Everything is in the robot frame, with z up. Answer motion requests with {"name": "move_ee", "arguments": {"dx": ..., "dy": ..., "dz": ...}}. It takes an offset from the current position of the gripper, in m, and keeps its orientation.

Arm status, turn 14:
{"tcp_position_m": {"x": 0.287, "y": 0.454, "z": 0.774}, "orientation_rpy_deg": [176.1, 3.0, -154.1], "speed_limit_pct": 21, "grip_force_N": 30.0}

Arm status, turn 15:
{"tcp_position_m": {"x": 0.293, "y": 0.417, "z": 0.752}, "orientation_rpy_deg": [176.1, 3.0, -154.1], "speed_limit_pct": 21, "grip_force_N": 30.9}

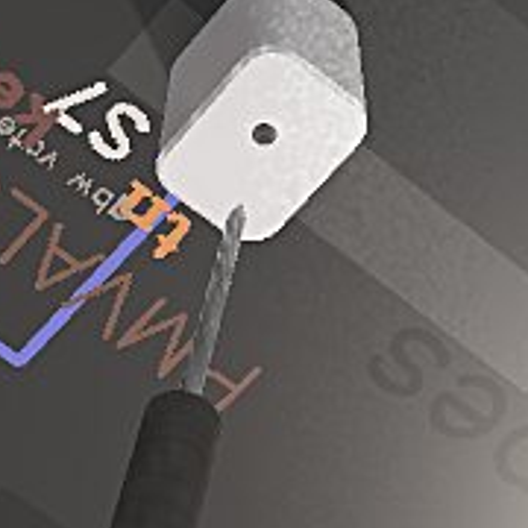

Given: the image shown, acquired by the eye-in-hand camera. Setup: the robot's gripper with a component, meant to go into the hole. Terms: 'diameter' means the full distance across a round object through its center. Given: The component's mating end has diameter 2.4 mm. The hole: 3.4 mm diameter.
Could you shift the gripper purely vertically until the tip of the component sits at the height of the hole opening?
{"name": "move_ee", "arguments": {"dx": 0.000, "dy": 0.000, "dz": -0.017}}
